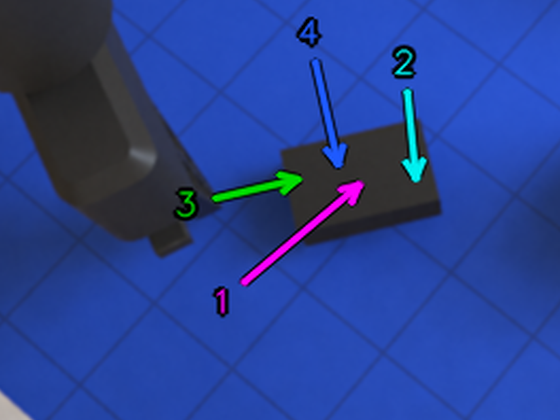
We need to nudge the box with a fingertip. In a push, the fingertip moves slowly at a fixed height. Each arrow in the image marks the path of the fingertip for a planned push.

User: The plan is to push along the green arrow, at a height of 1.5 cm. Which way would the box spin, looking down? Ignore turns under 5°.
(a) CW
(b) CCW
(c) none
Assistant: c
